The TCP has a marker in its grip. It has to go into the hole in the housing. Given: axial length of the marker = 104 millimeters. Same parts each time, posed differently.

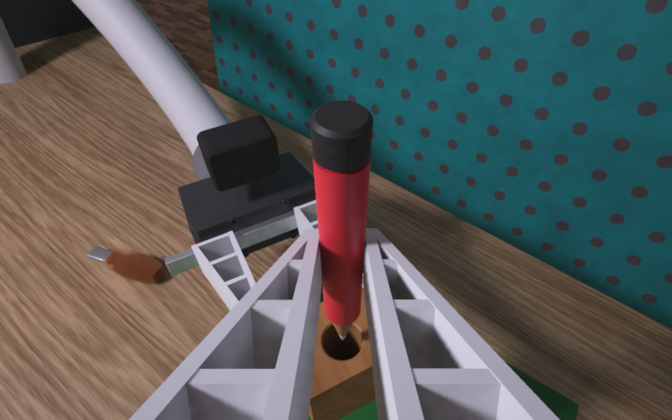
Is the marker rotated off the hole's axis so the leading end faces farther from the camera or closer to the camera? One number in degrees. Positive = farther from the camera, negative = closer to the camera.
0
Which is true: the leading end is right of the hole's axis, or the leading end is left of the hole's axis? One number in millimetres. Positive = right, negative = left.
0.0
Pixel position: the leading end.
(342, 338)
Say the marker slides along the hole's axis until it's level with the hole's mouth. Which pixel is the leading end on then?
(342, 339)

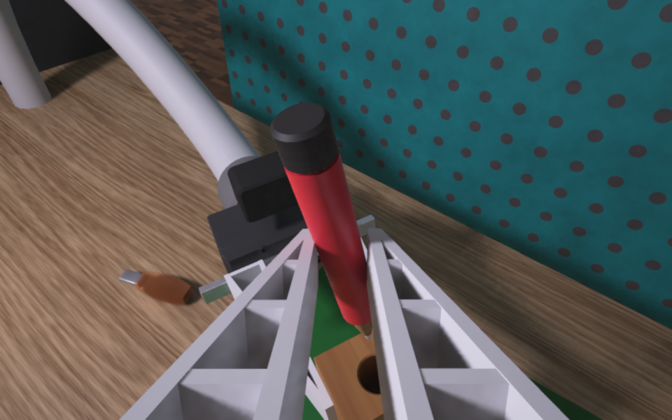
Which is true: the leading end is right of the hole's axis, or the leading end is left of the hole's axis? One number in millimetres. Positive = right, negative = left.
-4.3
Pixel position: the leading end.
(368, 338)
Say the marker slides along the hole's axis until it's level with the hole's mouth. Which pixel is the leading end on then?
(368, 358)

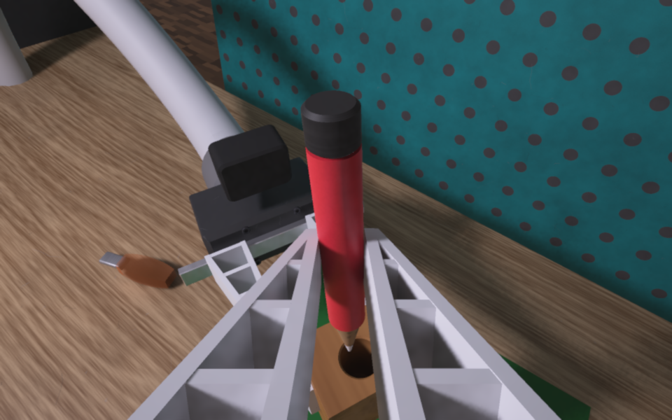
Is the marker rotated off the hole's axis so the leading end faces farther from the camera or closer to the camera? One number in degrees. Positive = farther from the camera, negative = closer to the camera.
-7
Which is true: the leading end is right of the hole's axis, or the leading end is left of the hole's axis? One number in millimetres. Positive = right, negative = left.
-4.2
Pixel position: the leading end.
(349, 349)
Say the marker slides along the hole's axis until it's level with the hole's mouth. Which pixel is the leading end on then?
(349, 356)

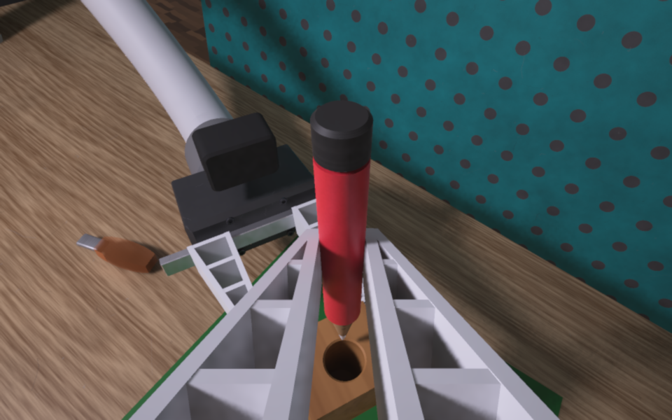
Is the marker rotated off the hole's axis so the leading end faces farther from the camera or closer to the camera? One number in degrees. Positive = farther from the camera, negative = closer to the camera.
-4
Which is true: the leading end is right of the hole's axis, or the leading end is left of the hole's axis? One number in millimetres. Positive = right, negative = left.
-1.7
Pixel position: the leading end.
(342, 338)
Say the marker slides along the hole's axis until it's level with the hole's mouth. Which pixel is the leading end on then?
(342, 343)

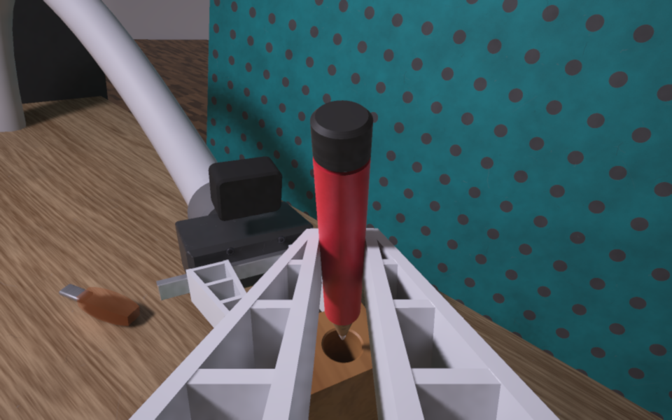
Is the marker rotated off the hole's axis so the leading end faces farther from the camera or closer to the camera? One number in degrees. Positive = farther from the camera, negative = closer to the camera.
15
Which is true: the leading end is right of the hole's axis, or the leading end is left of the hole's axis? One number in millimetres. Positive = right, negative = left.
-0.4
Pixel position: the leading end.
(342, 338)
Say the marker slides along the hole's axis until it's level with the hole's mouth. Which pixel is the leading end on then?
(341, 347)

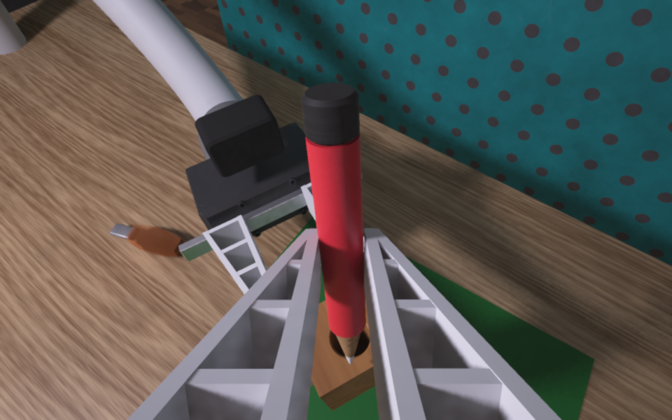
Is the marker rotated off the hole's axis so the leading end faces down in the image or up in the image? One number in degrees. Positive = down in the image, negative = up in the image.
20
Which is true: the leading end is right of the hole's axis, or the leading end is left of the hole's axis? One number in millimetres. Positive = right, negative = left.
0.3
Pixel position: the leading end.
(350, 362)
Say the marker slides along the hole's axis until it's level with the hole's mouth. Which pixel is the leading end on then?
(351, 366)

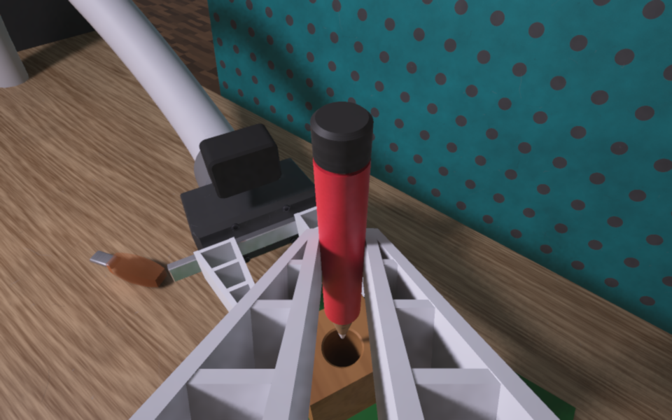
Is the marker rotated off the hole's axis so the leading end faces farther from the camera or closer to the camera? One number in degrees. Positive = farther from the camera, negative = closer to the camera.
1
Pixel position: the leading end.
(342, 337)
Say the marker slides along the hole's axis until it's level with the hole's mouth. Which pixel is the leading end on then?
(342, 344)

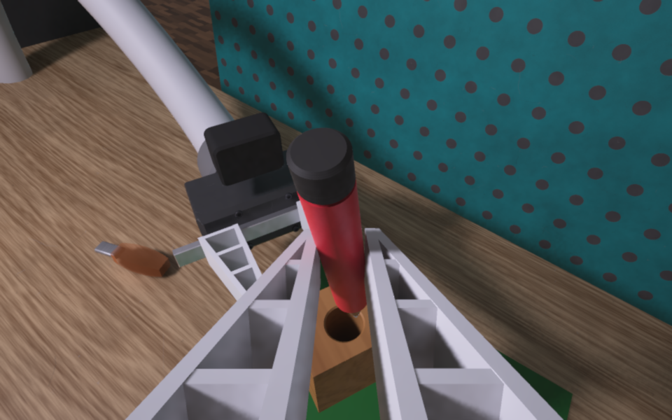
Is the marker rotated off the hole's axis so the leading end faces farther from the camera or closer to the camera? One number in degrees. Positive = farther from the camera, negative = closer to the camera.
10
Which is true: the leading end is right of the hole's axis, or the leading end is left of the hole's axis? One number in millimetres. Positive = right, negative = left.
4.8
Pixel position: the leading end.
(356, 316)
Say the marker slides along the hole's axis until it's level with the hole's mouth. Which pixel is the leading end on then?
(355, 322)
